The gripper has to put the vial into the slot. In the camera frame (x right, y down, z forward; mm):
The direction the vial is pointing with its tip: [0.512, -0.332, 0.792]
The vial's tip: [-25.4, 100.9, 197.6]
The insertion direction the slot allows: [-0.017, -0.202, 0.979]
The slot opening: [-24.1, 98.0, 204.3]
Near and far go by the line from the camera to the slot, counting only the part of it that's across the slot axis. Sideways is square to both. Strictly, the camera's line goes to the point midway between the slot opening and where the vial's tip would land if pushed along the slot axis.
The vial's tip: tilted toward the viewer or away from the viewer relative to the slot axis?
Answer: toward

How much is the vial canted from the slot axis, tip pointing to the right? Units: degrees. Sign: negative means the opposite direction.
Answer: 30

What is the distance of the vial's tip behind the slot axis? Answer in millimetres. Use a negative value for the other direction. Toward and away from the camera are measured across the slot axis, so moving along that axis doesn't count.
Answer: 2

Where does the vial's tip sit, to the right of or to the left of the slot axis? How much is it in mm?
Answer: 1 mm left
